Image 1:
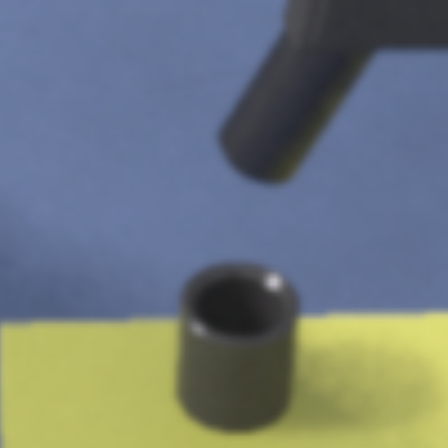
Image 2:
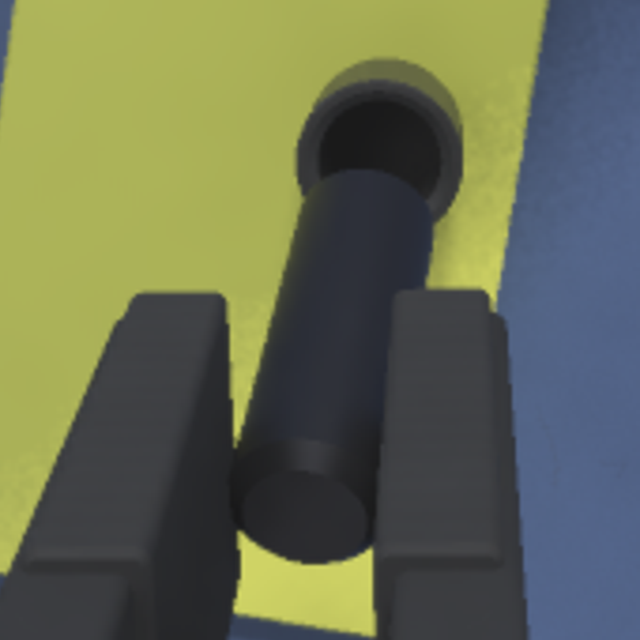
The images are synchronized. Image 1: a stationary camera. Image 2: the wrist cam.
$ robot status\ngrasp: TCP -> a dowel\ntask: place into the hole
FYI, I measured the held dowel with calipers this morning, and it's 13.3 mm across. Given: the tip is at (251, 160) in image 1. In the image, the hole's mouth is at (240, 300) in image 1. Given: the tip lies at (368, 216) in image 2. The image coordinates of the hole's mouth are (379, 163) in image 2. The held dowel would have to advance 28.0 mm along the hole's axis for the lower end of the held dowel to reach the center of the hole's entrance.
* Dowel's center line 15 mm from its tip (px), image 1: (298, 88)
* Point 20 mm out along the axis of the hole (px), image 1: (248, 202)
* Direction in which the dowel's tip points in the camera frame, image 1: [-0.43, 0.77, 0.47]
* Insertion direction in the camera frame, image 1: [-0.03, 0.85, 0.52]
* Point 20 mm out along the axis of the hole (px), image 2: (370, 199)
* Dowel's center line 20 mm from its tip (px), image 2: (340, 348)
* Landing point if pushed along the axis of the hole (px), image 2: (380, 164)
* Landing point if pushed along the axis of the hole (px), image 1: (240, 300)
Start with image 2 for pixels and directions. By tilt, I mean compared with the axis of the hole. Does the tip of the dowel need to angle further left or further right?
Further left
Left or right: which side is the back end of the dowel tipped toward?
Left
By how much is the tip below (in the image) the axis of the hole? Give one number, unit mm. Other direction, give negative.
0
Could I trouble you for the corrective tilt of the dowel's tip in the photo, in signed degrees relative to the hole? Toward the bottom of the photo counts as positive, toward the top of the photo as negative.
+23.4°
